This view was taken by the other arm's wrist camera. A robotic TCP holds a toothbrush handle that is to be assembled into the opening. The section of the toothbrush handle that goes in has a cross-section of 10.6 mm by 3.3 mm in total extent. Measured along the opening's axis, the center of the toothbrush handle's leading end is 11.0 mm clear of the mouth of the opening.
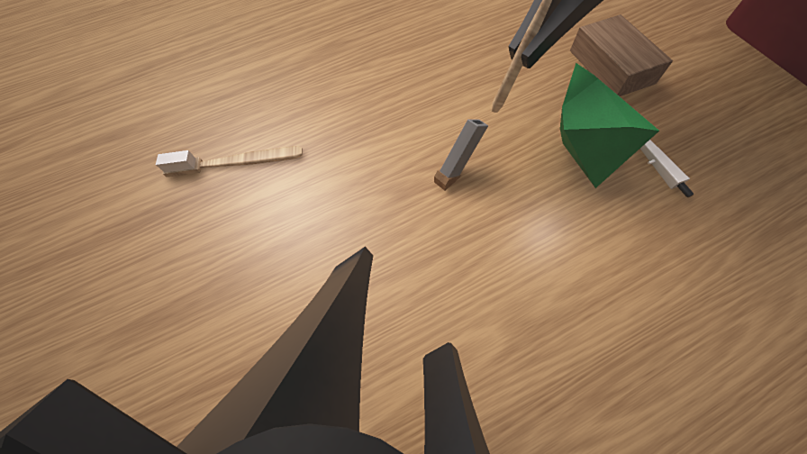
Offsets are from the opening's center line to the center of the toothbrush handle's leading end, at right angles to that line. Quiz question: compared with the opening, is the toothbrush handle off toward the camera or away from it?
Toward it
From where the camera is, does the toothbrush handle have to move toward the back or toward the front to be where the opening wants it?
back
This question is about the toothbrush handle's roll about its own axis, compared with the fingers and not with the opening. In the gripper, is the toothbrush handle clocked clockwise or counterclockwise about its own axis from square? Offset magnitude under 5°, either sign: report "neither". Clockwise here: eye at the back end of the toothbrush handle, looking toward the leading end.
neither
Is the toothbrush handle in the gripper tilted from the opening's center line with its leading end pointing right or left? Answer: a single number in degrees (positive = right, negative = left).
5
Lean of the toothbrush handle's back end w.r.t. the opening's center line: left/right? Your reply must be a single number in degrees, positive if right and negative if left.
-5
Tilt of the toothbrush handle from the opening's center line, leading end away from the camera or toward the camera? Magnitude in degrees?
toward, 3°
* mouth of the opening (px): (478, 122)
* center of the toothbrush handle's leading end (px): (494, 111)
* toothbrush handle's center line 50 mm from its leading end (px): (541, 13)
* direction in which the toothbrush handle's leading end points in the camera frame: [-0.33, 0.81, 0.49]
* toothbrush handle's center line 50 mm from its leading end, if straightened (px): (549, 16)
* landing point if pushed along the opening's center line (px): (484, 129)
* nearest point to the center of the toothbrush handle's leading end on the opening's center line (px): (488, 105)
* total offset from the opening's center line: 10.3 mm
